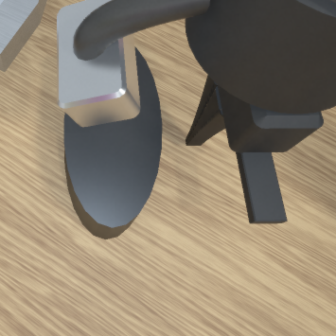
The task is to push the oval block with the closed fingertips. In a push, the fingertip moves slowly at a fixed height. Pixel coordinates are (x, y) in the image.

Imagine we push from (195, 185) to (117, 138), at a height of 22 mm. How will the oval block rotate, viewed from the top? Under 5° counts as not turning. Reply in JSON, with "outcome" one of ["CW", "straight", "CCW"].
{"outcome": "straight"}
